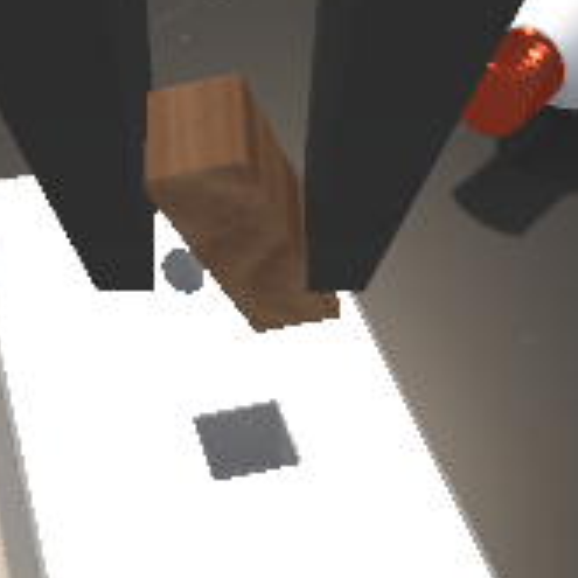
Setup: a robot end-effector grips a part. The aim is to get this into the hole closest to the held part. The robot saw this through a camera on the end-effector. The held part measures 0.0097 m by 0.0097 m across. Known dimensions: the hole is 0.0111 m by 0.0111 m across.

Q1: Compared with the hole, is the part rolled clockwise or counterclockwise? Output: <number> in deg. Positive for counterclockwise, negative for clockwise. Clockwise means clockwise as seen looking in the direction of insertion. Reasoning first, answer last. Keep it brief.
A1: Across its lower end, its midline runs from (253, 295) to (337, 279)
Matched to the hole, that would run from (256, 305) to (335, 269)
So it's rolled about 15° clockwise
=> -15

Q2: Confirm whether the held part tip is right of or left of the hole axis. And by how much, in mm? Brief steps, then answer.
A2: Lower end at (295, 287), hole at (246, 439)
Gap along the axis ≈ 29.2 mm
Pushed straight in, it lands at (289, 461)
Its miss has a component of 43.3 px right
Scale that way ≈ 7.88 px/mm
Offset = 43.3 / 7.88 = 5.5 mm
=> Right, 5.5 mm

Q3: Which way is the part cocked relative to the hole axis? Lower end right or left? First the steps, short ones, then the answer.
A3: Lower end at (295, 287)
30 mm back along its center line: (208, 156)
If it were straight, that would be at (303, 54)
The difference has a component of 92.4 px left
At about 10.61 px/mm, that's 92.4 / 10.61 = 8.7 mm
Its upper end leans asin(8.7 / 30) = 17° that way, so its lower end points right
=> Right

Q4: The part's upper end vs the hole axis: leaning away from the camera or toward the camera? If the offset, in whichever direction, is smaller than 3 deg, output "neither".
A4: Toward

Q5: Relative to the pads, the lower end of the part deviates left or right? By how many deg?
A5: Right, 18 deg

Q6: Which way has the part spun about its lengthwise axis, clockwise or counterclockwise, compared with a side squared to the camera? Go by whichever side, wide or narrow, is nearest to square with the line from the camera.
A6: Clockwise

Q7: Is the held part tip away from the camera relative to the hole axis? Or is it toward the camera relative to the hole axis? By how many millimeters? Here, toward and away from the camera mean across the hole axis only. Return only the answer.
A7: Toward, 3.6 mm
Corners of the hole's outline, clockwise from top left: (193, 417), (275, 400), (300, 462), (215, 480)
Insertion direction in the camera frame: [-0.01, 0.74, 0.68]
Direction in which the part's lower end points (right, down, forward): [0.29, 0.39, 0.88]
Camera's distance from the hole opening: 17.4 cm
